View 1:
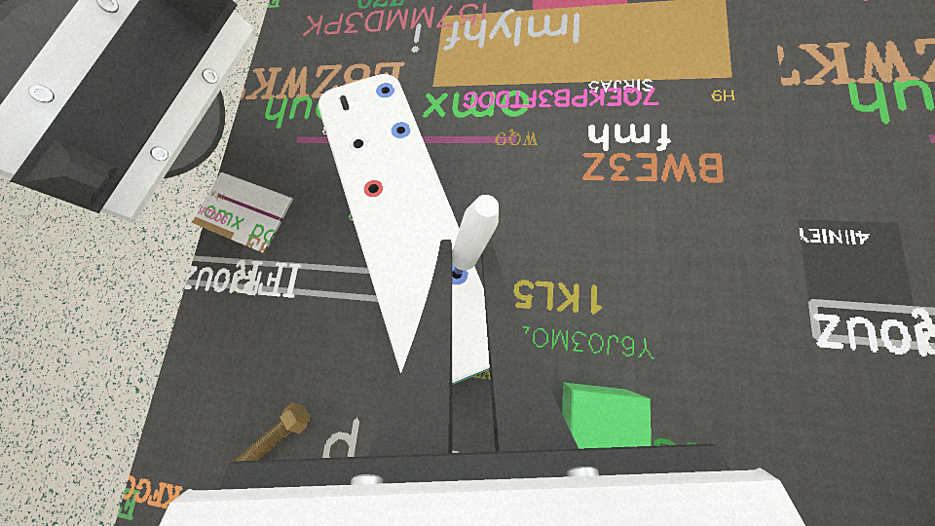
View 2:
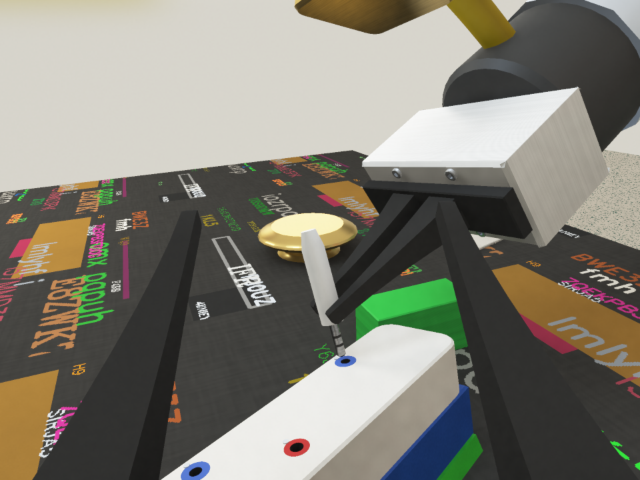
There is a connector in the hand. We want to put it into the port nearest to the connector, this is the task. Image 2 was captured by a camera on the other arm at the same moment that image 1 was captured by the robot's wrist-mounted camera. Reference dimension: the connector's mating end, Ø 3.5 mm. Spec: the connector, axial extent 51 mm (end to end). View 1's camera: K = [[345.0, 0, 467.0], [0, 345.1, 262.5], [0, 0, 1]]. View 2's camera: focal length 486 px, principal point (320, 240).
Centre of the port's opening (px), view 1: (456, 273)
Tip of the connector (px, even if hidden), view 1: (458, 270)
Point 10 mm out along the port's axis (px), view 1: (455, 266)
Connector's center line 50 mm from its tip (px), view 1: (486, 207)
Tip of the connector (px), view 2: (341, 355)
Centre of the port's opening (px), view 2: (345, 361)
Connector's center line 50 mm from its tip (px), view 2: (308, 232)
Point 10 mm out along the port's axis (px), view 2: (341, 338)
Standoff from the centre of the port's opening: 2.5 mm
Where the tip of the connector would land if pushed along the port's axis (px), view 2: (342, 361)
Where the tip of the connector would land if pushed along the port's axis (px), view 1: (458, 272)
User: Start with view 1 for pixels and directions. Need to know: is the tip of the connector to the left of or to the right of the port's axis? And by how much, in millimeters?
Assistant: Right, 0.8 mm
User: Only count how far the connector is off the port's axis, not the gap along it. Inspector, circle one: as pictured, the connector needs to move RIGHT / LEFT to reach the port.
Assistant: Left
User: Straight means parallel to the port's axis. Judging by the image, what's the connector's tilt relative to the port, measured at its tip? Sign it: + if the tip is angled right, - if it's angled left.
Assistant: -10°
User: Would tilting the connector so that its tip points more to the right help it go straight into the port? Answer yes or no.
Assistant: yes
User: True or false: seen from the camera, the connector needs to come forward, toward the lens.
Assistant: True
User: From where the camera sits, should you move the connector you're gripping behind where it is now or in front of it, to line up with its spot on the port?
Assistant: In front
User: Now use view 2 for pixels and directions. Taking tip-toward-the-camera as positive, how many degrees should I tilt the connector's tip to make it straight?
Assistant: -8 degrees
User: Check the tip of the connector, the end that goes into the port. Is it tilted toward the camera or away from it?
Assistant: Toward the camera
